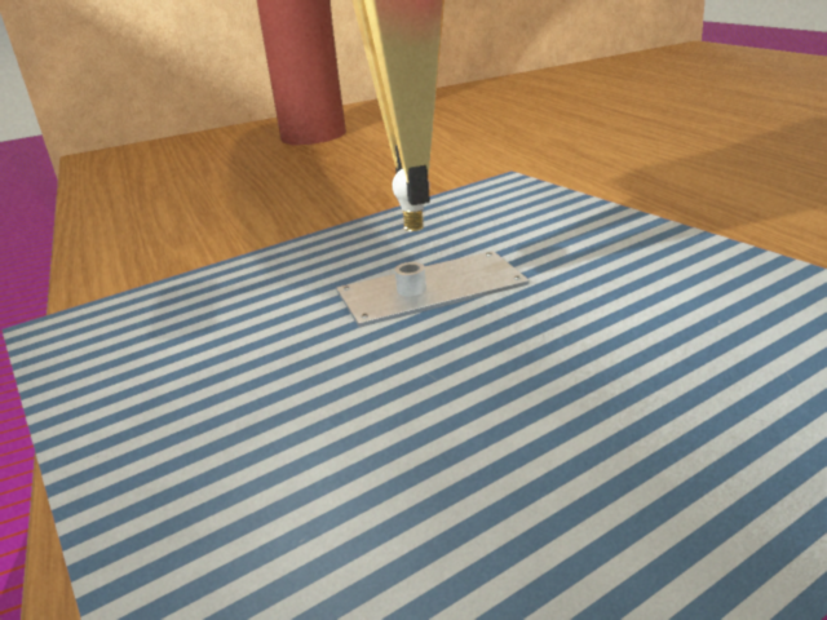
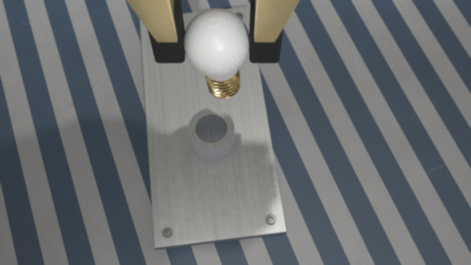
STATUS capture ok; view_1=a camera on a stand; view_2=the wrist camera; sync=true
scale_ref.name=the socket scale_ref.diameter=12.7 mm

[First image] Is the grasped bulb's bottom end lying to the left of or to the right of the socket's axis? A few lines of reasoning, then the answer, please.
Lower end at (413,228), socket at (409,268)
Gap along the axis ≈ 27.7 mm
Pushed straight in, it lands at (418,271)
Its miss has a component of 8.2 px to the right
Scale that way ≈ 1.64 px/mm
Offset = 8.2 / 1.64 = 5.0 mm
Answer: right

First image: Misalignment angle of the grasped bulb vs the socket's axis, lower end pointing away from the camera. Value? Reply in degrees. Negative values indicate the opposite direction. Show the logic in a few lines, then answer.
If it were straight, the grasped bulb would be seen about 68° from end-on
It's seen about 73° from end-on
Its upper end leans 73 - 68 = 5° further from the camera, so its lower end points nearer to the camera
Answer: -5

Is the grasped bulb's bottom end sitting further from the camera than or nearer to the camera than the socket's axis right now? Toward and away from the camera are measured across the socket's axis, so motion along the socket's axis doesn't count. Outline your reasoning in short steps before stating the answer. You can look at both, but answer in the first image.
The first image: lower end at (413,228), socket at (409,268)
The second image: lower end at (224,85), socket at (211,128)
Let g be the gap along the axis, d the offset away from the first image's camera, and s the offset to the right in the first image
s ≈ 5.0 mm
In the first image it looks 23.1 mm out along the axis: 0.91 g + 0.42 d = 23.1
In the second image it looks 6.0 mm across the axis (right is positive): -0.96 d + 0.27 s = 6.0
Solving: g = 27.6 mm, d = -4.8 mm
Answer: nearer

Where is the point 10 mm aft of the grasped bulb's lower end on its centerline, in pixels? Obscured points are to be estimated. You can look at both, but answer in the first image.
(412,212)

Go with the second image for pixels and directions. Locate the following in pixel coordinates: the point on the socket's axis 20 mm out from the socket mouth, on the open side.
(209,105)

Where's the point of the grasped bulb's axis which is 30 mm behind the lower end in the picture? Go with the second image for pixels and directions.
(215,33)

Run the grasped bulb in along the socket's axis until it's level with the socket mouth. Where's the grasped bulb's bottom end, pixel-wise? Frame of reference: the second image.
(225,119)

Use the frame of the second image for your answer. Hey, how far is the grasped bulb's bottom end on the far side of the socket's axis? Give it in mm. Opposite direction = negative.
+3.7

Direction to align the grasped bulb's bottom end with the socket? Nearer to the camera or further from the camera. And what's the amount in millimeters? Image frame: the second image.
nearer, 3.7 mm
